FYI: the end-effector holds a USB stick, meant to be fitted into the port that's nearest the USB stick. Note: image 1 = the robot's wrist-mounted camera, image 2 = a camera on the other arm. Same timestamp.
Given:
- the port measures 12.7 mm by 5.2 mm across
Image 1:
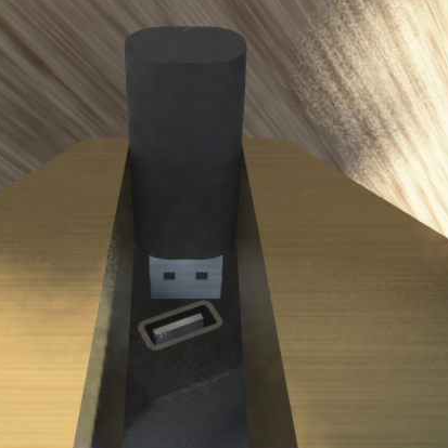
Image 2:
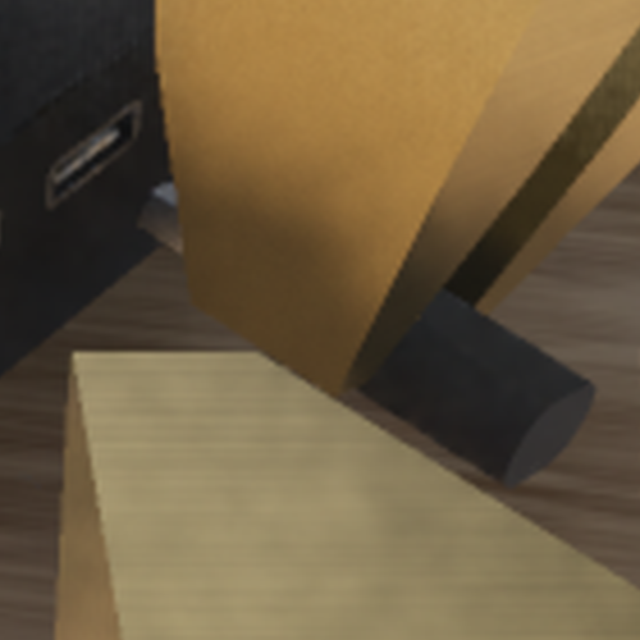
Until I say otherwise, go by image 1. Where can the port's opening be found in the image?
[180, 324]
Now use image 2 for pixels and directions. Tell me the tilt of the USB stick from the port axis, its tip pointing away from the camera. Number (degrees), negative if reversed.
1
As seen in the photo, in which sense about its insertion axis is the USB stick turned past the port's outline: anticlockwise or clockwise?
clockwise
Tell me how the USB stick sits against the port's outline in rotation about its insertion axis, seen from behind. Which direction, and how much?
Clockwise, 25 degrees
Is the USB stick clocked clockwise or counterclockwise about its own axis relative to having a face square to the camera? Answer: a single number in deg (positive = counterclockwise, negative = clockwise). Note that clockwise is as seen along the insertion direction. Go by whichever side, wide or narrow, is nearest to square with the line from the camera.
27
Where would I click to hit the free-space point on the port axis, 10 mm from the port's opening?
[164, 204]
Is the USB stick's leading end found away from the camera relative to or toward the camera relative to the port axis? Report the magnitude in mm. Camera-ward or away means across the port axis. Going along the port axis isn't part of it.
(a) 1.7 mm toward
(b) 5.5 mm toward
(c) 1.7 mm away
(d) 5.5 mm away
a
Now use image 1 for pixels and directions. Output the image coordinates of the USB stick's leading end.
[185, 289]
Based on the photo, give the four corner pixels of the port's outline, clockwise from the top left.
[142, 325], [205, 303], [218, 323], [154, 346]
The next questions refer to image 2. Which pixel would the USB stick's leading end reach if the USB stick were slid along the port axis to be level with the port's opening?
[95, 139]
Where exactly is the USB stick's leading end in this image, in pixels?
[174, 195]
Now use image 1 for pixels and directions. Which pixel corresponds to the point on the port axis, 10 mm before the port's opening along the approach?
[180, 284]
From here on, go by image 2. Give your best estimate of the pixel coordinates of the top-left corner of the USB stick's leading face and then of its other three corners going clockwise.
[149, 188], [213, 165], [198, 202], [135, 225]
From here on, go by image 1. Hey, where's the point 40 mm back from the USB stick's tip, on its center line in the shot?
[185, 87]
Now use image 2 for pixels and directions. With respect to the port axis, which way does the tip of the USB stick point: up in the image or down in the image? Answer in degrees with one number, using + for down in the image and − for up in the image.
2
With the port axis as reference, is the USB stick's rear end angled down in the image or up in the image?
Up
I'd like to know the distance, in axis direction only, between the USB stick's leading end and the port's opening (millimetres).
11.0 mm
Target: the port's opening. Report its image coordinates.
[93, 154]
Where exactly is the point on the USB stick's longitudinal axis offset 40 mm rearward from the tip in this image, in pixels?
[493, 399]
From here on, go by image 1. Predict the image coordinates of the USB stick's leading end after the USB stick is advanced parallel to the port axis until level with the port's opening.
[185, 333]
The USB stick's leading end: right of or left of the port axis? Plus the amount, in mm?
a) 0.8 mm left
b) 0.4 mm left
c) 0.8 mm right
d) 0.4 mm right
c
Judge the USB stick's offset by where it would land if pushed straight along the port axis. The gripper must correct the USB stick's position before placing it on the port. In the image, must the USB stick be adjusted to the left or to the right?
To the left
